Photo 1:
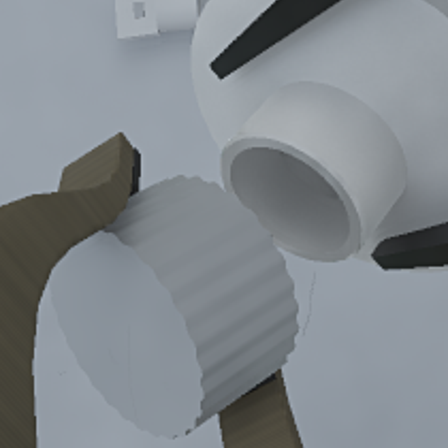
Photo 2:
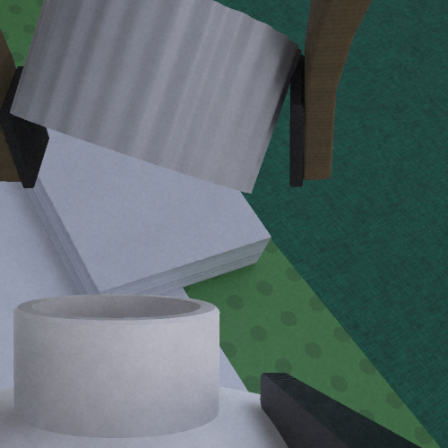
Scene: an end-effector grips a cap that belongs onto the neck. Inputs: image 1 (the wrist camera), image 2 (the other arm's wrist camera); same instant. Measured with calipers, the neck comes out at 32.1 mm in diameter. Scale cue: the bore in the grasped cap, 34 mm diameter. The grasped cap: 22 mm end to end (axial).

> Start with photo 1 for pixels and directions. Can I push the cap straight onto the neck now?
Not yet. Tilt the cap's tail end 16° right and 11° farther from the camera, pivoting on its leading end. Shift the cap 0.0015 m right and 0.0025 m farther from the camera. Then slide it straight on.
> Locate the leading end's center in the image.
[213, 278]
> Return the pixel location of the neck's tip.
[287, 202]
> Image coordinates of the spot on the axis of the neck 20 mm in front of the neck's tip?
[227, 274]
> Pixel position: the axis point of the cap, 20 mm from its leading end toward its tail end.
[126, 329]
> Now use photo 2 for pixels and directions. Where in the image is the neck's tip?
[116, 305]
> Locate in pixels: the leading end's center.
[130, 152]
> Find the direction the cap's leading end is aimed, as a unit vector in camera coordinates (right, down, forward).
[-0.31, 0.94, 0.14]
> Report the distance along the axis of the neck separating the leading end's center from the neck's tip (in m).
0.0237 m
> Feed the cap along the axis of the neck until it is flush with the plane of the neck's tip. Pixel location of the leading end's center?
[130, 307]
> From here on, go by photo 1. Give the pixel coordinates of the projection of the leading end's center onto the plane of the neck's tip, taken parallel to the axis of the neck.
[286, 191]
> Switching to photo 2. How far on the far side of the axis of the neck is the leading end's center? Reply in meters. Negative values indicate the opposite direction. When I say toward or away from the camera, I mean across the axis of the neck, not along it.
-0.0019
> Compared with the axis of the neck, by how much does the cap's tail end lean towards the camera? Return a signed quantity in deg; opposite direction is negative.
5
